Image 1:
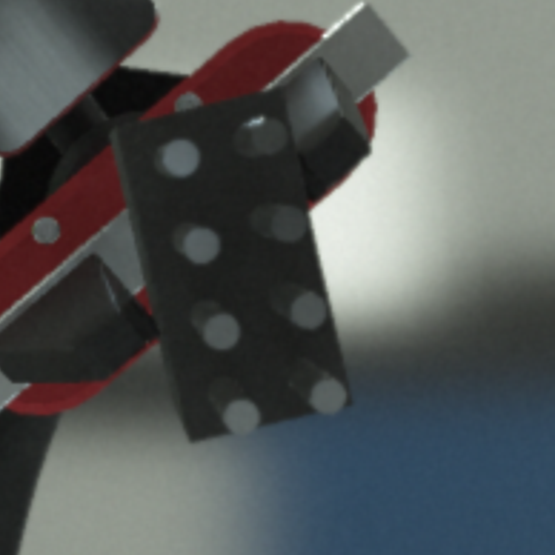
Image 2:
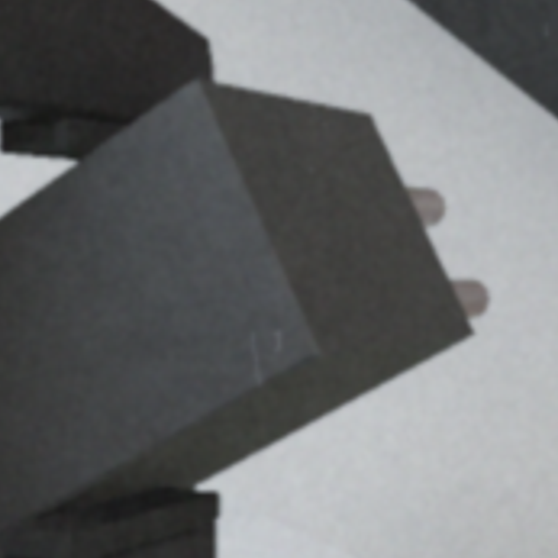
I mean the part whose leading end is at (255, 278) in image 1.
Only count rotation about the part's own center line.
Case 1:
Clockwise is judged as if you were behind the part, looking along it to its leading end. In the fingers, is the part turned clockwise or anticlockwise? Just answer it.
Anticlockwise

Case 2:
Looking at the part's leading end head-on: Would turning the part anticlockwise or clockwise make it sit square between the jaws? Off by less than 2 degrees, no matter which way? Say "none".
Anticlockwise

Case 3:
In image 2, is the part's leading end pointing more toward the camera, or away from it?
Away
